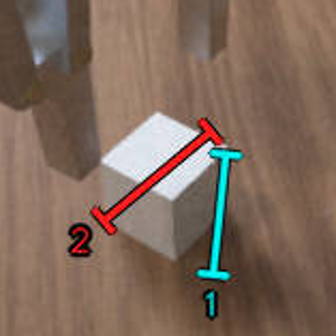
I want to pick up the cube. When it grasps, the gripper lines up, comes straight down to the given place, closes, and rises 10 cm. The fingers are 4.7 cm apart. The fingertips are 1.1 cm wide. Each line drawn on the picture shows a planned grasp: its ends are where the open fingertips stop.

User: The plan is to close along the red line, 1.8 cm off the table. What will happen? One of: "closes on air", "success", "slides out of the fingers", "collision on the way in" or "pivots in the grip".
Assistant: success
